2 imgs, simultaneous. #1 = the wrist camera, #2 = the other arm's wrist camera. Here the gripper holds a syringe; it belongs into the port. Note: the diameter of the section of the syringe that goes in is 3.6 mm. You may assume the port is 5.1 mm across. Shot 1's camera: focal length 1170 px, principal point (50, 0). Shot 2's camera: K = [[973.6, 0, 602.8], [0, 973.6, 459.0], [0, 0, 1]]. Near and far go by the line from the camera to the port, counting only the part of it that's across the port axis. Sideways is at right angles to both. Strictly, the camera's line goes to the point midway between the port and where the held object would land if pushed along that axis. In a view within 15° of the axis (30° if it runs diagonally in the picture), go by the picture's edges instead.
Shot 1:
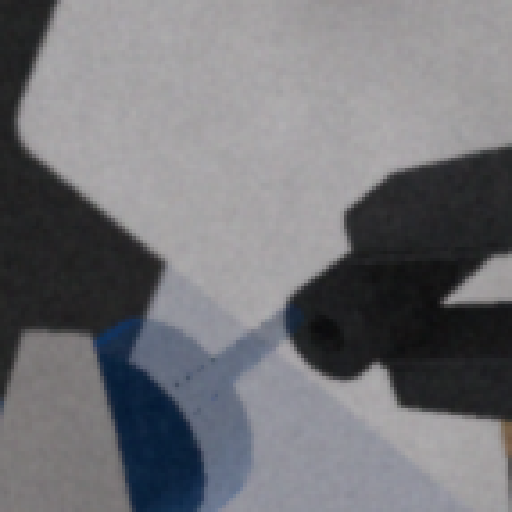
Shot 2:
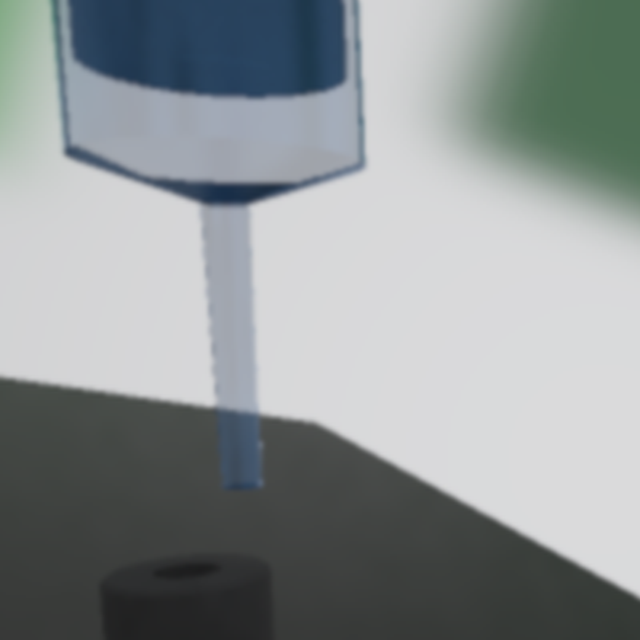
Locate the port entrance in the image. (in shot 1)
(325, 334)

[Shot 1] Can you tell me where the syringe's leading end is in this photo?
(294, 316)

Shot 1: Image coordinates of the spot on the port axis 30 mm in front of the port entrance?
(183, 450)

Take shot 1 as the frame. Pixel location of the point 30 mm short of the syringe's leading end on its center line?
(138, 435)

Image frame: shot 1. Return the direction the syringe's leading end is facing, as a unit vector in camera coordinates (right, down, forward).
[0.68, -0.23, 0.69]

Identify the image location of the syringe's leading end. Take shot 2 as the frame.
(242, 486)

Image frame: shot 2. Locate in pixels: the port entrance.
(187, 570)

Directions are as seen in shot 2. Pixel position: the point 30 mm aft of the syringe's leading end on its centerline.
(217, 88)

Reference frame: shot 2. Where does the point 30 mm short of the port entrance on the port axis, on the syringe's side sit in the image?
(160, 191)

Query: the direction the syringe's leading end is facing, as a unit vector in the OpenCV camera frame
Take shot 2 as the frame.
[0.01, 0.99, 0.14]

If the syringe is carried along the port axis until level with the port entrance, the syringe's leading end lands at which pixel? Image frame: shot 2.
(247, 575)

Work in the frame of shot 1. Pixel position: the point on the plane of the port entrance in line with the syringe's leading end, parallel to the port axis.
(324, 292)

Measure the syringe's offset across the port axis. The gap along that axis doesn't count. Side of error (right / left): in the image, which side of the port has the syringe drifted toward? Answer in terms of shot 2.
Right

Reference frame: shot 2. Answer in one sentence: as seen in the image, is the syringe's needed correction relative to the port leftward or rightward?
Its needed correction is leftward.

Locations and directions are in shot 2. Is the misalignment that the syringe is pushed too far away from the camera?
No
